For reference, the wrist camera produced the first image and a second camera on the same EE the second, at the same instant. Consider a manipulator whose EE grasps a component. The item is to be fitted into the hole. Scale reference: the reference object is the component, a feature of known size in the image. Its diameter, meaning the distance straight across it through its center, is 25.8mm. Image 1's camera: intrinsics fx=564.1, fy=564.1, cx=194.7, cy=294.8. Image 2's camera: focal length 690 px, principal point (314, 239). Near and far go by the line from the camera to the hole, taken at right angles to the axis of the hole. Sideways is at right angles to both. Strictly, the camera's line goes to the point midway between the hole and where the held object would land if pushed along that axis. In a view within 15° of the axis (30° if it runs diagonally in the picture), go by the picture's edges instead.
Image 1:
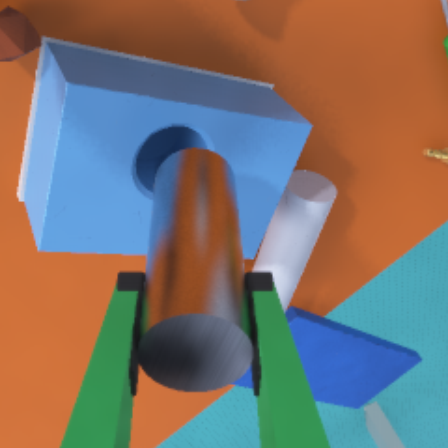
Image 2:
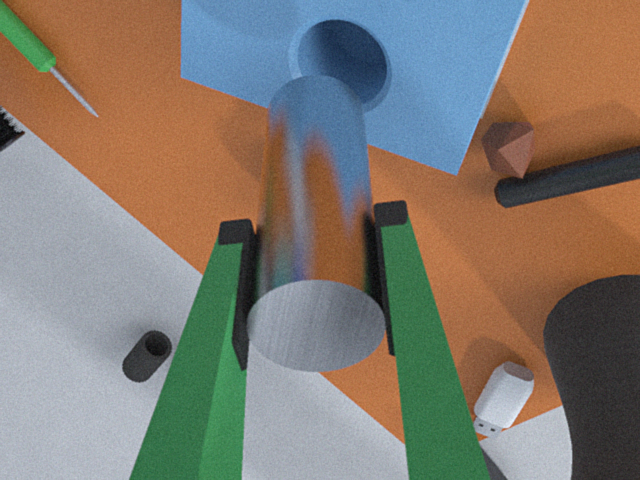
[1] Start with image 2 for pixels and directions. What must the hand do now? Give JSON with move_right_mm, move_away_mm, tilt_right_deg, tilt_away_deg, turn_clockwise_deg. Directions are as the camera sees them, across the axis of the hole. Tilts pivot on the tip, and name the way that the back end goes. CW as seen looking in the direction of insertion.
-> {"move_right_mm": -2.5, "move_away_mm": -3.2, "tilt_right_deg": -17, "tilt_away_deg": 12, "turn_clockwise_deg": 0}

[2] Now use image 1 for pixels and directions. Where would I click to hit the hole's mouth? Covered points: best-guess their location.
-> (174, 164)

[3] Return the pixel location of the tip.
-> (195, 185)

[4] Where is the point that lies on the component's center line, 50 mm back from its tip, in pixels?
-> (195, 287)

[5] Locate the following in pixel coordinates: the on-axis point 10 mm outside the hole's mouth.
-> (184, 179)

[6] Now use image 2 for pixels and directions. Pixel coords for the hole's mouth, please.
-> (339, 68)

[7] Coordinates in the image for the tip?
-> (315, 118)

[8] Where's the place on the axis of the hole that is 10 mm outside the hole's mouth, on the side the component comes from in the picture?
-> (327, 85)

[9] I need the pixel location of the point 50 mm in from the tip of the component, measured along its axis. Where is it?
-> (315, 245)

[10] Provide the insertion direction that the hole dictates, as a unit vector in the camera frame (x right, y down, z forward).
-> [0.35, -0.64, 0.68]

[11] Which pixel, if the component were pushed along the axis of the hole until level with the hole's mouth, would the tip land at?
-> (340, 81)

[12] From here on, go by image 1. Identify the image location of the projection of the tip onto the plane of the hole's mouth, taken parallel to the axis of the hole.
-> (174, 154)
